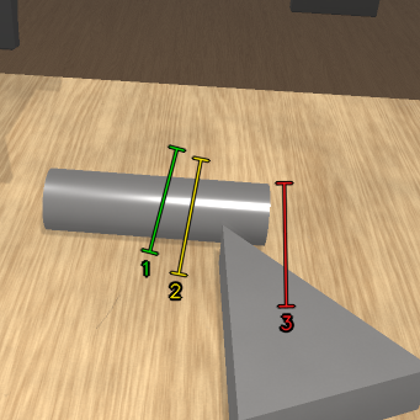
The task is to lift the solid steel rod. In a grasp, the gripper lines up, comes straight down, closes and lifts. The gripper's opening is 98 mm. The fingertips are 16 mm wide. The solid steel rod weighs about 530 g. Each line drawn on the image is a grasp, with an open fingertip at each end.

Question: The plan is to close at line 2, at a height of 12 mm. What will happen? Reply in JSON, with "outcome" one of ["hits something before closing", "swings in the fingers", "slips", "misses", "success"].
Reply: {"outcome": "success"}
